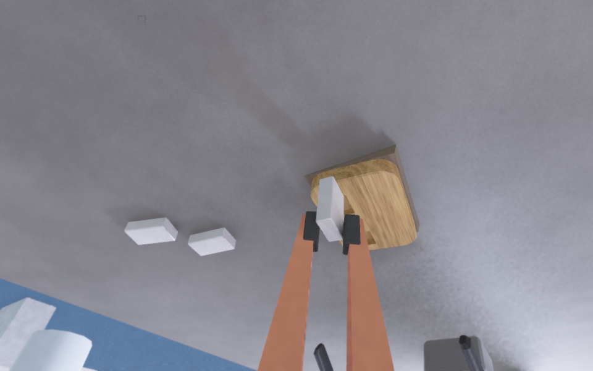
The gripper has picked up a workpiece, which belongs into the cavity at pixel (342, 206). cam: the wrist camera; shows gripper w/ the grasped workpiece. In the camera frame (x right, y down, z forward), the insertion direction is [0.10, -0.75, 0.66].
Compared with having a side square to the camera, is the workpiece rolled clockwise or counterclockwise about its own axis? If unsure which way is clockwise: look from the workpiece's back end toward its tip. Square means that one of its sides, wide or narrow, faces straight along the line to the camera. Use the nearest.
counterclockwise
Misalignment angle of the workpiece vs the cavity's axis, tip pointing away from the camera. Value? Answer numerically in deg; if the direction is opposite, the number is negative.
+3
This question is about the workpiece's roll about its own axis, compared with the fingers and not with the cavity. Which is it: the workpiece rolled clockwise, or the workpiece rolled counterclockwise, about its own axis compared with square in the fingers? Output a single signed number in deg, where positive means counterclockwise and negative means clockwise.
+24
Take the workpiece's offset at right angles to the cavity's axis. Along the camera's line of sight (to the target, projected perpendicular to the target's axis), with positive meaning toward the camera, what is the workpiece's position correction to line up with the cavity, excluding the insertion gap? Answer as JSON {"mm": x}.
{"mm": -16}
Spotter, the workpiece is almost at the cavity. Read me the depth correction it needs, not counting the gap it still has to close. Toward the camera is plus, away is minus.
-16 mm
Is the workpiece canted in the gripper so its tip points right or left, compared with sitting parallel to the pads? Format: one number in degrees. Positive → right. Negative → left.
0
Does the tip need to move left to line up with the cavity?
no
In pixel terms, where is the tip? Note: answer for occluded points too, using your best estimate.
[332, 188]
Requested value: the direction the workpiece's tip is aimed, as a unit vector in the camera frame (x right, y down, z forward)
[0.12, -0.72, 0.69]
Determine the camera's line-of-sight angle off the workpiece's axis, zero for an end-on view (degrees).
46 degrees
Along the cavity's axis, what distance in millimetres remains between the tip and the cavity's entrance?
1 mm
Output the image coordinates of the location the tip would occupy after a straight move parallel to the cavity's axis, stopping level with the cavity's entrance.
[332, 186]
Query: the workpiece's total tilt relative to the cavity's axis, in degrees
3 degrees
